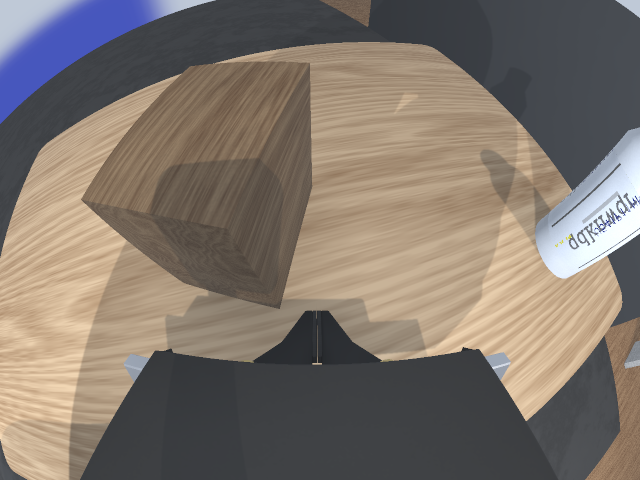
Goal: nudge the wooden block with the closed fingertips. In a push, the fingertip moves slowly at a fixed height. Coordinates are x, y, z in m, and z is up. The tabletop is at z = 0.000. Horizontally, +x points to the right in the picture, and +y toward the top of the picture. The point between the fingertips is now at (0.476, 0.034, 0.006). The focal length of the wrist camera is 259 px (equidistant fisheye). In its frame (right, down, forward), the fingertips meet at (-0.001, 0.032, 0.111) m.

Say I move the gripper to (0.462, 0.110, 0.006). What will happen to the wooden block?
It slides, and turns counterclockwise by about 20° (seen from above).

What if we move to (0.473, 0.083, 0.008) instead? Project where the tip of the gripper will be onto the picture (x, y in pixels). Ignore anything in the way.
(310, 216)

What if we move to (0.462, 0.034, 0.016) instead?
(281, 308)

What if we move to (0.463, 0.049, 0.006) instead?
(289, 280)
